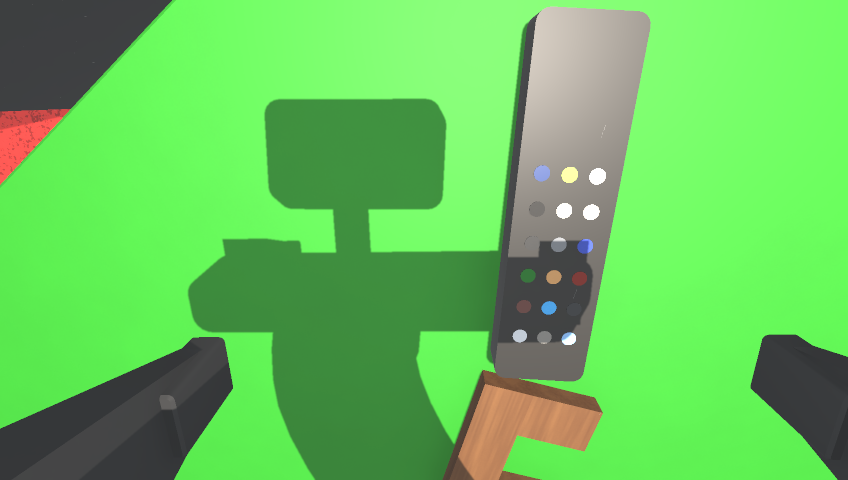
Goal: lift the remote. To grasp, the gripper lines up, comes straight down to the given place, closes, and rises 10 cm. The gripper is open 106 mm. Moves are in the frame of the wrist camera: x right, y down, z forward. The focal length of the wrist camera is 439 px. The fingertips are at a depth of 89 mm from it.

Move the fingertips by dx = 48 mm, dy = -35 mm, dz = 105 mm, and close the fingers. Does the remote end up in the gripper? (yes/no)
no

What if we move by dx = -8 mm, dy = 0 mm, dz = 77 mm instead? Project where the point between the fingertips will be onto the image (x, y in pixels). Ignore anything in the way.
(437, 305)

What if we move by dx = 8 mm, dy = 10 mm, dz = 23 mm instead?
(505, 376)

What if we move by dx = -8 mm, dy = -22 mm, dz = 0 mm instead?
(450, 255)

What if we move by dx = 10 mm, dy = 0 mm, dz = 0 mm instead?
(539, 362)

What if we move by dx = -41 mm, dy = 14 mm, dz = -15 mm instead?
(255, 470)

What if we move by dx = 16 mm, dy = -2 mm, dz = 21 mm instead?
(539, 333)
